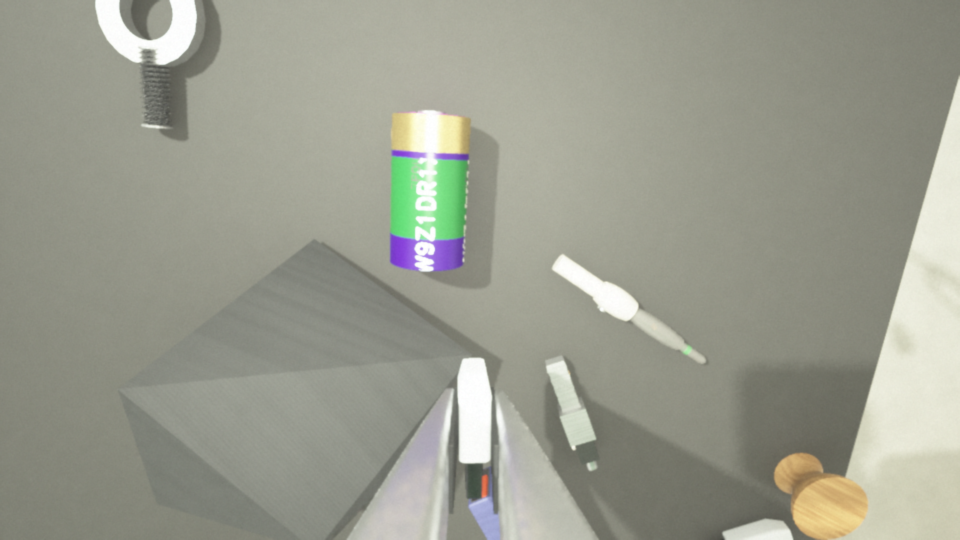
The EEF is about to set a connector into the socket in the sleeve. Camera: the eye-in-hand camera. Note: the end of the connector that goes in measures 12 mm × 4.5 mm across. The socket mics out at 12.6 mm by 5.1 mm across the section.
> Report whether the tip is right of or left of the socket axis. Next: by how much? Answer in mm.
left, 2.0 mm
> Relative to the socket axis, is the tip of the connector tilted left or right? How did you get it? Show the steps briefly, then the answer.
Tip at [473, 486]
30 mm back along its center line: [473, 388]
If it were straight, that would be at [423, 401]
The difference has a component of 49.5 px right
At about 3.66 px/mm, that's 49.5 / 3.66 = 13.5 mm
Its tail end leans asin(13.5 / 30) = 27° that way, so its tip points left
Final answer: left
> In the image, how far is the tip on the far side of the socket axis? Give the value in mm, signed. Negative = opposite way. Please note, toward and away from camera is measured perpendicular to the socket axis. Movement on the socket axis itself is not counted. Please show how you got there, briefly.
Tip at [473, 486], socket at [480, 484]
Gap along the axis ≈ 3.8 mm
Pushed straight in, it lands at [479, 497]
Its miss has a component of 9.8 px towards the camera
Scale that way ≈ 1.9 px/mm
Offset = 9.8 / 1.9 = 5.2 mm
Final answer: -5.2
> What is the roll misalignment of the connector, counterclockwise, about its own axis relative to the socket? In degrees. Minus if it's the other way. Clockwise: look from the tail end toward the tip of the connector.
+7
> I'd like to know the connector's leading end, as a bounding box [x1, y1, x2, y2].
[464, 474, 482, 499]
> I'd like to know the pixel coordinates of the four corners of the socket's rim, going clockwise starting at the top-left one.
[473, 474], [488, 468], [487, 495], [471, 502]
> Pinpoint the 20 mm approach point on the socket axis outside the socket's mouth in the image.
[449, 430]
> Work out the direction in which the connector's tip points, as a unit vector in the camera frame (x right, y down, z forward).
[-0.01, 0.99, 0.17]
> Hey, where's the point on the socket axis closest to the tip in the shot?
[474, 474]
